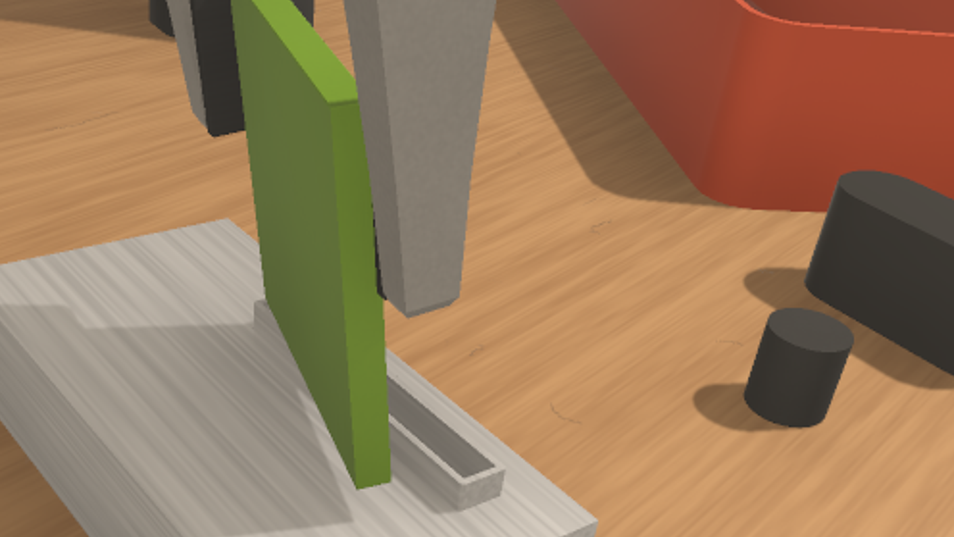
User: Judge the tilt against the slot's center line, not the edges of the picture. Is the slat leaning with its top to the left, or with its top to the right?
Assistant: Top to the left
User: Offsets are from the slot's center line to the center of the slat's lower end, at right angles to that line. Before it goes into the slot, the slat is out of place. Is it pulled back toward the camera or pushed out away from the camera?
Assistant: Pulled back
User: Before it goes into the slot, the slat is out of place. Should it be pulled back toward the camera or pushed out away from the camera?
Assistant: Pushed out
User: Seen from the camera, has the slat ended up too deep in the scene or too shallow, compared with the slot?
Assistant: Too shallow
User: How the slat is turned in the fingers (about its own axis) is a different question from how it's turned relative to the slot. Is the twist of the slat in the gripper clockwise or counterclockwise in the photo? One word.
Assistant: clockwise
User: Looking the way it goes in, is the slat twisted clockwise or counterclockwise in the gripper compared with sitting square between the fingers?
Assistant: It's twisted clockwise in the gripper.
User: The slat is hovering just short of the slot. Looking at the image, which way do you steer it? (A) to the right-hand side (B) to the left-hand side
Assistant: A
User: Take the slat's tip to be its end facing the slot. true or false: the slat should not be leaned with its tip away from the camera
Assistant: true
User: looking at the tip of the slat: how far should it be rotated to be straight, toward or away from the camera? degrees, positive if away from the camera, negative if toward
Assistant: -2°
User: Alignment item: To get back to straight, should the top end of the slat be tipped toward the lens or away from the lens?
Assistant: The top end should be tipped 2° away from the lens.
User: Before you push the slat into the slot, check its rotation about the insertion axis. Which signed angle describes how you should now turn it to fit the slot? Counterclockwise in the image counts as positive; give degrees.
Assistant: +18°
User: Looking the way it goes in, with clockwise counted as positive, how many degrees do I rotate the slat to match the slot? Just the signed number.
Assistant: -18
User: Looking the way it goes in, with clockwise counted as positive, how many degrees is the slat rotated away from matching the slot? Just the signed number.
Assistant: +18
